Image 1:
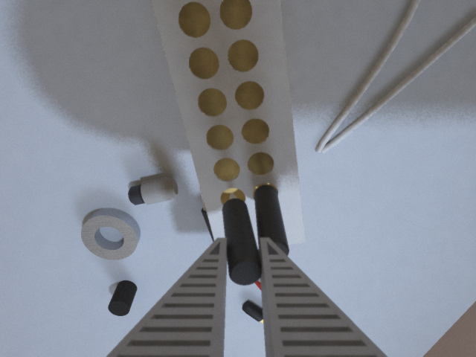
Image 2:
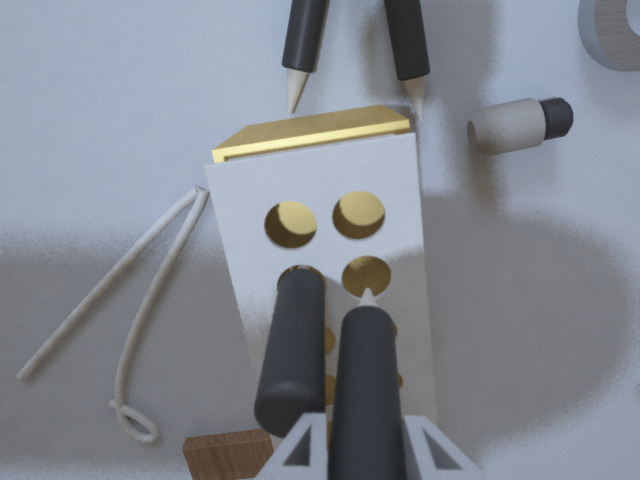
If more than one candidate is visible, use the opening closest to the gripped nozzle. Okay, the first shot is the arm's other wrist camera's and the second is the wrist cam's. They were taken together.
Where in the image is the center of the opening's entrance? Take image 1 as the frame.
(233, 199)

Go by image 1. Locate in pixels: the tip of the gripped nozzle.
(232, 193)

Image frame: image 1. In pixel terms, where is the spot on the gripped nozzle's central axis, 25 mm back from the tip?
(235, 213)

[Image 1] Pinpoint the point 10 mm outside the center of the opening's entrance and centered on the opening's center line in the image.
(232, 207)

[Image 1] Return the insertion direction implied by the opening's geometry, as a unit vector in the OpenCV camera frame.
[0.00, -0.46, 0.89]

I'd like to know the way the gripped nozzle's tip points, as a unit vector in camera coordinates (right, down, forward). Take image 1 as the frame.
[-0.09, -0.40, 0.91]

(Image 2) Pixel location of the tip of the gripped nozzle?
(367, 290)

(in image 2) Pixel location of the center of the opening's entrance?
(366, 278)

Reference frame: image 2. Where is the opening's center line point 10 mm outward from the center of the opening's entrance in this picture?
(369, 293)

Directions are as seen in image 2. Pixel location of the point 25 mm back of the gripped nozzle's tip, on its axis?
(367, 338)

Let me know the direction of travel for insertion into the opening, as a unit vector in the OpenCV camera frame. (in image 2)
[0.01, -0.35, 0.93]

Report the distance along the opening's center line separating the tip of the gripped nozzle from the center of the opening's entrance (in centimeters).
0.03 cm

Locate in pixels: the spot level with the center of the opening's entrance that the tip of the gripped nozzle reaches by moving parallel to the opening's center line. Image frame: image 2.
(367, 290)

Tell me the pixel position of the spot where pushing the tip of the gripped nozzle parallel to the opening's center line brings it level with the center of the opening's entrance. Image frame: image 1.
(232, 193)

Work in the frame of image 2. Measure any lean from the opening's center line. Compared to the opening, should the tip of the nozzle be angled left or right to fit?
Left.

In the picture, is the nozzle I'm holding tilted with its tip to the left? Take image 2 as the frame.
No

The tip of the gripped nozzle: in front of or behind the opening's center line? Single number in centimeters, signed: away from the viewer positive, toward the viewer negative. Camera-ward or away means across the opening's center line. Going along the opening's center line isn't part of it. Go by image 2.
+0.40

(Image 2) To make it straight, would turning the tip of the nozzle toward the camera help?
No

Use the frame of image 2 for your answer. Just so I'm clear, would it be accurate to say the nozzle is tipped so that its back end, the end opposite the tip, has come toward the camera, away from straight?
No
